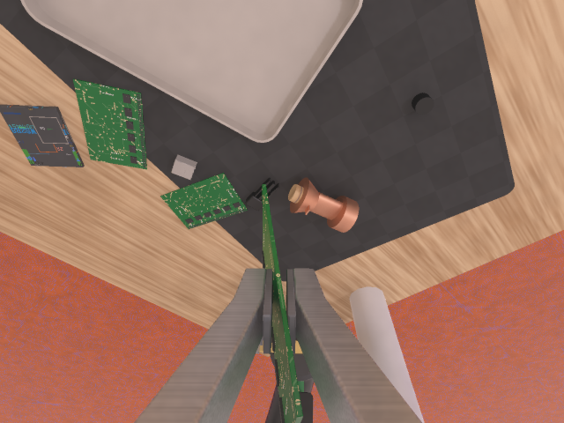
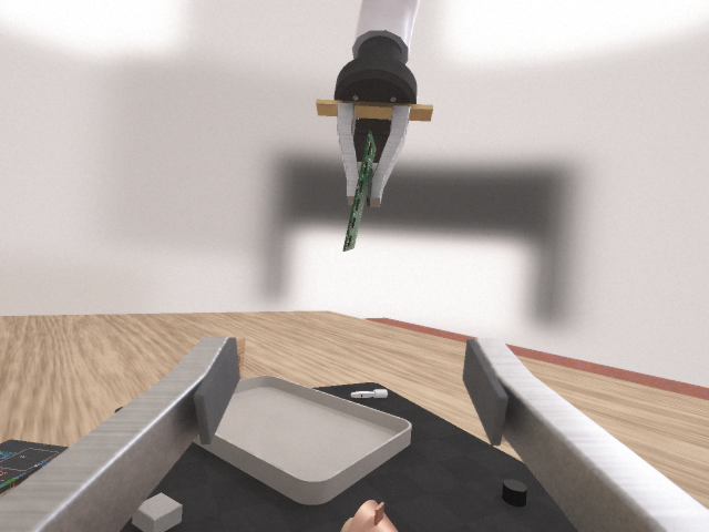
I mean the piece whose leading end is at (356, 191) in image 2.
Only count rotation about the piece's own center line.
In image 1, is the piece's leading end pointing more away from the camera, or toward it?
Away

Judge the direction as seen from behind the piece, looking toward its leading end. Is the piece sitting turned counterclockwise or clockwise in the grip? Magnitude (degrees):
Counterclockwise, 8°

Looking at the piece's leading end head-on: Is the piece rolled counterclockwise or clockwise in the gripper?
Clockwise

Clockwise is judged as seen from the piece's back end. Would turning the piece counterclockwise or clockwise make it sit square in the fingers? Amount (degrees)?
Clockwise, 8°
